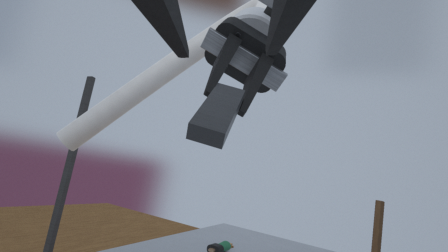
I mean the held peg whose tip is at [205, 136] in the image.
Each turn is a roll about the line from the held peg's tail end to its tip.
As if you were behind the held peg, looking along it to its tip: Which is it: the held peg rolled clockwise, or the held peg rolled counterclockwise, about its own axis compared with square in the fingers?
clockwise

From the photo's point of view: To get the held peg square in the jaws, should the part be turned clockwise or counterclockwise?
clockwise

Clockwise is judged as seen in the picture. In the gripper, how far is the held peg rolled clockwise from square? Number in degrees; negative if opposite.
-17

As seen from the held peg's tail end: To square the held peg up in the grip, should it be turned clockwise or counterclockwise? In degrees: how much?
counterclockwise, 17 degrees
